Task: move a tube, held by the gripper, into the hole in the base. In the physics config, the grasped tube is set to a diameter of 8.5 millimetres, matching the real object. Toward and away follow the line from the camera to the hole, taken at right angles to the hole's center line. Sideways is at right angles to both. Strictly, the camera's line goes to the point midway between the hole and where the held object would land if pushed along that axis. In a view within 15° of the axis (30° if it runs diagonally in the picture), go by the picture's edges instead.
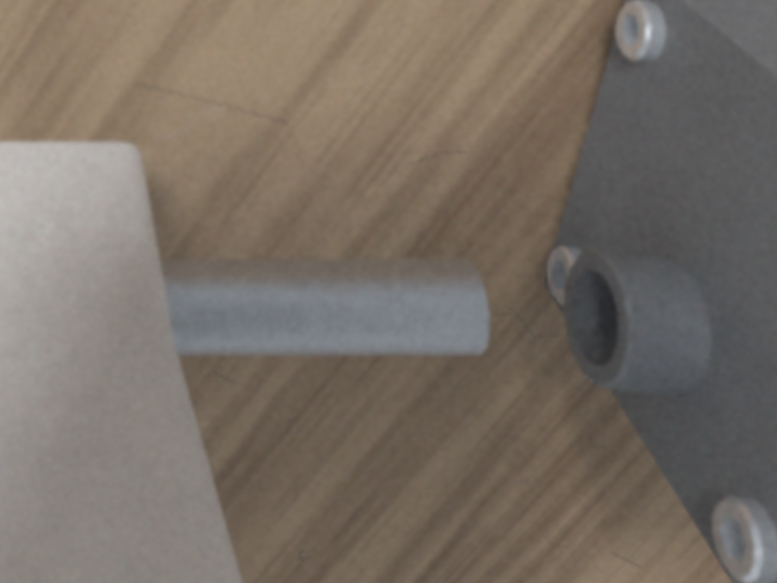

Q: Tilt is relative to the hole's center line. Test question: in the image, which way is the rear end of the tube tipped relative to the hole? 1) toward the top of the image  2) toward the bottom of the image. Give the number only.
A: 2
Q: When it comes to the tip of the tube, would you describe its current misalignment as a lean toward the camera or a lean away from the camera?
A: Toward
